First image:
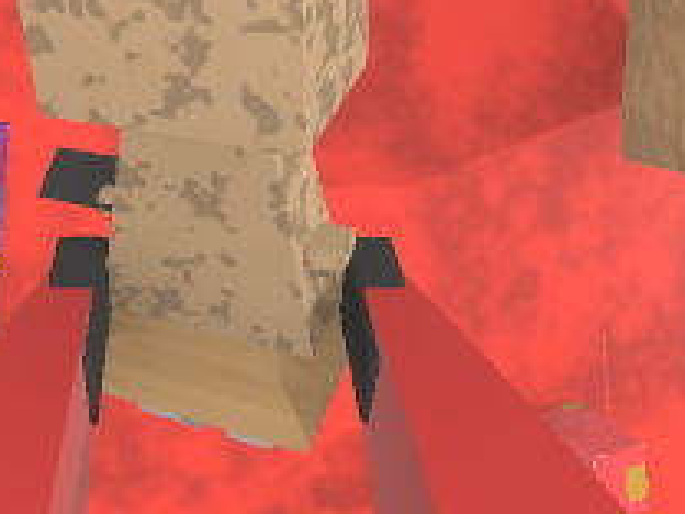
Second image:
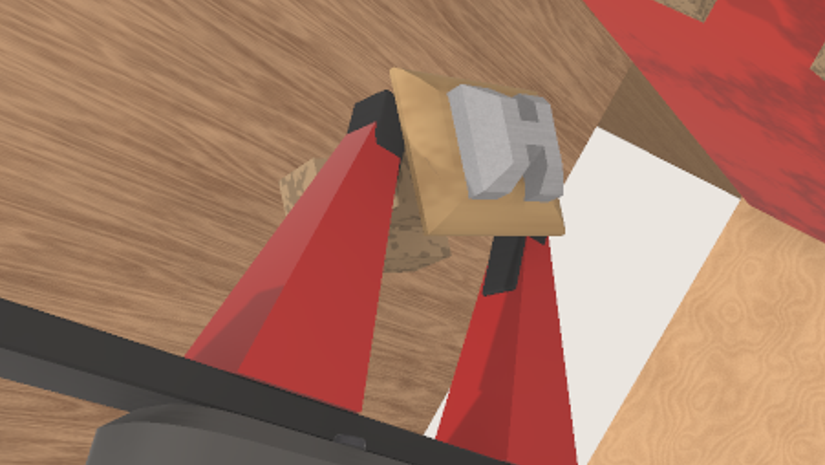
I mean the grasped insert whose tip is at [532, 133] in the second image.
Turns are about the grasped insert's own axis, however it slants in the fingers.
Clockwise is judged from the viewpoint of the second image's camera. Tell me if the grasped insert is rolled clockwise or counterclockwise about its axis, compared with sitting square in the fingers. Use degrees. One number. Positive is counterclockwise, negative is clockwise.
25.2

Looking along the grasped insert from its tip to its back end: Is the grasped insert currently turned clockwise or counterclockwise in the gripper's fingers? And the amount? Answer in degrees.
Counterclockwise, 25.2°

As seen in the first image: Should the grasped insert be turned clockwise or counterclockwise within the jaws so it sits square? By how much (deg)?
Counterclockwise, 25.2°

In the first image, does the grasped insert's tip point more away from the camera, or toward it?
Away

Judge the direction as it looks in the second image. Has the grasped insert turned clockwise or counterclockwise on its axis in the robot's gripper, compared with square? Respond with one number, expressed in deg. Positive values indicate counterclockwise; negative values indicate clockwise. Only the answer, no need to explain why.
25.2
